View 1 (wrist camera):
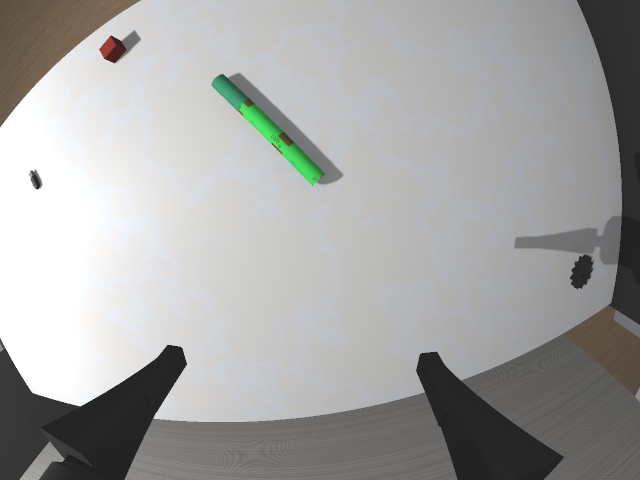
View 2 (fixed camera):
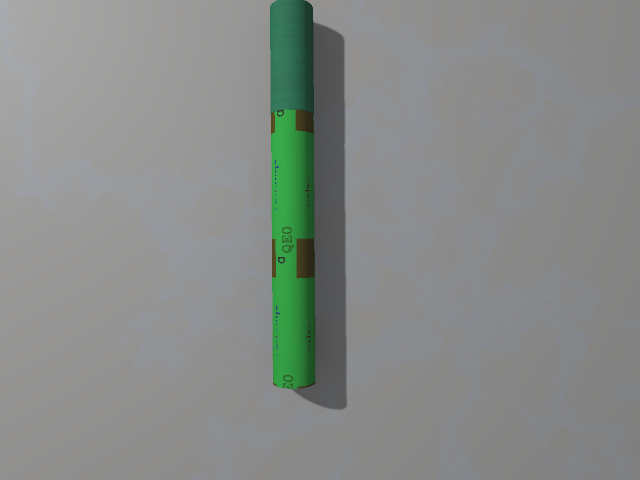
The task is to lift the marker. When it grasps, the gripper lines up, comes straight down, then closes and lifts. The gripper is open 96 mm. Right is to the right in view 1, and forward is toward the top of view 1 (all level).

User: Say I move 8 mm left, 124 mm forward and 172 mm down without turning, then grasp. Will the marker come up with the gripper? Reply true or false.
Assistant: false
